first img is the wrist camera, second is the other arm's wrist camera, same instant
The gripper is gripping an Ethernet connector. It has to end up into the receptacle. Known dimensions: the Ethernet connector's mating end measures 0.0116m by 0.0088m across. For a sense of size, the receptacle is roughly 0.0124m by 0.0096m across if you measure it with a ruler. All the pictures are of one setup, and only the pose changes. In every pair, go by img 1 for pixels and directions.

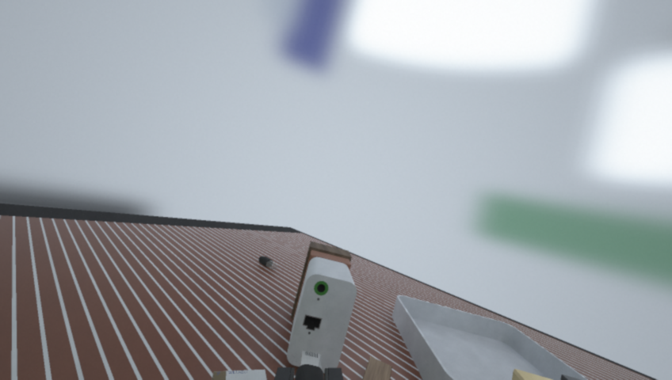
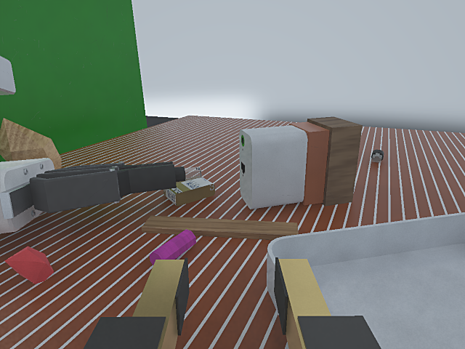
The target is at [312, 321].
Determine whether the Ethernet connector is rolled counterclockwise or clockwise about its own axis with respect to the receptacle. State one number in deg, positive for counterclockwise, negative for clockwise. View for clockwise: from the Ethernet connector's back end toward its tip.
0

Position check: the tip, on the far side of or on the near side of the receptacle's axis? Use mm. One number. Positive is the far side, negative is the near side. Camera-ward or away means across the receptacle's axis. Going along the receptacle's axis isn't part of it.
-0.1

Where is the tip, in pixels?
[310, 357]

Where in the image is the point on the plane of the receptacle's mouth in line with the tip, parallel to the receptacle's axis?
[312, 321]

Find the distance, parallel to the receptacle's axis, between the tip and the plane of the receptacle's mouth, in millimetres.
42.3 mm

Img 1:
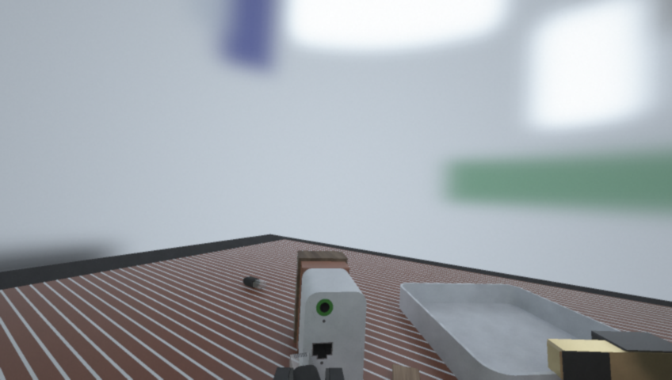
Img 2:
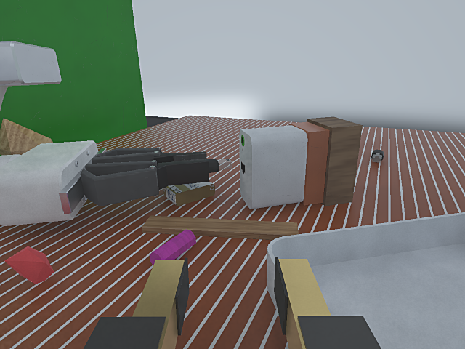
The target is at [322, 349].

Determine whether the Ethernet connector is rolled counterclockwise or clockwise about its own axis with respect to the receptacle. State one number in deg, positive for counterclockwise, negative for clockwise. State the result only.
0

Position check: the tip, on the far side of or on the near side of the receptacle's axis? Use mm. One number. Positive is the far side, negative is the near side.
-3.1

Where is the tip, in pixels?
[299, 358]

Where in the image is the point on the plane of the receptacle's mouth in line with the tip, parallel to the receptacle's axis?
[299, 349]

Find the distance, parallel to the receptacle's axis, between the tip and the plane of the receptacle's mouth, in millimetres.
8.9 mm
